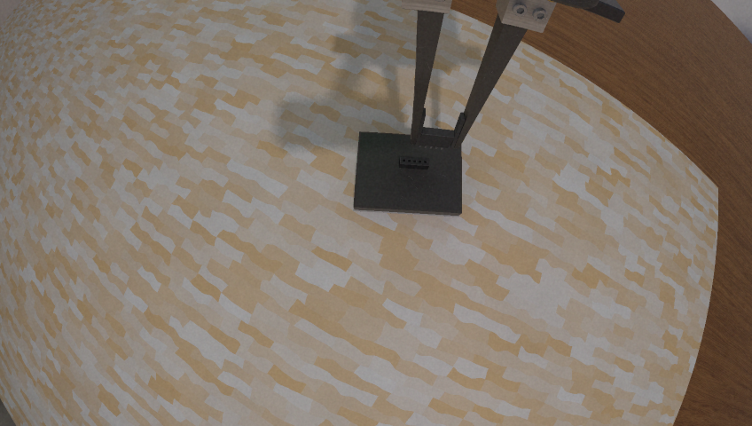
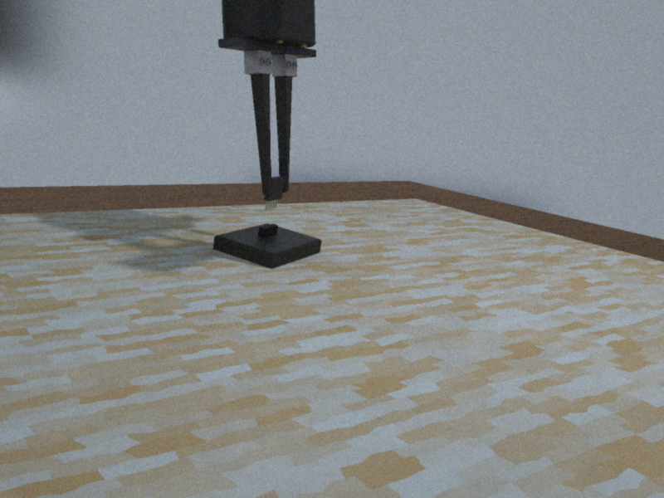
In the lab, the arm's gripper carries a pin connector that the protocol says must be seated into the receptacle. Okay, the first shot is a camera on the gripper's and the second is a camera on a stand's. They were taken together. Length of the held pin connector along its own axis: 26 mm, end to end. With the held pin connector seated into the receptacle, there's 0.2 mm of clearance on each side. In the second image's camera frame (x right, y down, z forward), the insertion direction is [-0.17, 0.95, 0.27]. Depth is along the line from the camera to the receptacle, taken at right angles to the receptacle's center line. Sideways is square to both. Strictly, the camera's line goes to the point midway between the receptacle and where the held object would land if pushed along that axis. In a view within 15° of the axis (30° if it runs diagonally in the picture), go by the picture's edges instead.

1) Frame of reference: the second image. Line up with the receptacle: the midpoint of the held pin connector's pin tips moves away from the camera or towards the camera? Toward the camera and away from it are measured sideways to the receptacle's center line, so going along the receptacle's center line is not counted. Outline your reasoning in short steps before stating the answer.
The second image: tip at (270,209), receptacle at (268,225)
The first image: tip at (430,147), receptacle at (414,161)
Let g be the gap along the axis, d the offset away from the second image's camera, and s the offset to the right in the second image
s ≈ -0.4 mm
In the second image it looks 13.4 mm out along the axis: 0.97 g + 0.25 d = 13.4
In the first image it looks 6.4 mm across the axis (right is positive): 0.66 d + 0.75 s = 6.4
Solving: g = 11.2 mm, d = 10.2 mm
So: Towards
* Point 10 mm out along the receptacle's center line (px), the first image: (416,155)
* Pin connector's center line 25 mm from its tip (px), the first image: (438,132)
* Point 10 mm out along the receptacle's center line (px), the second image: (270,213)
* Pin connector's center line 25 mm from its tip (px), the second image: (276,178)
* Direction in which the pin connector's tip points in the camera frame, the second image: [-0.20, 0.94, 0.28]
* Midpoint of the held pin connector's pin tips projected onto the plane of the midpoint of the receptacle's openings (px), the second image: (268,222)
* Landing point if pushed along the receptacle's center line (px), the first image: (427,154)
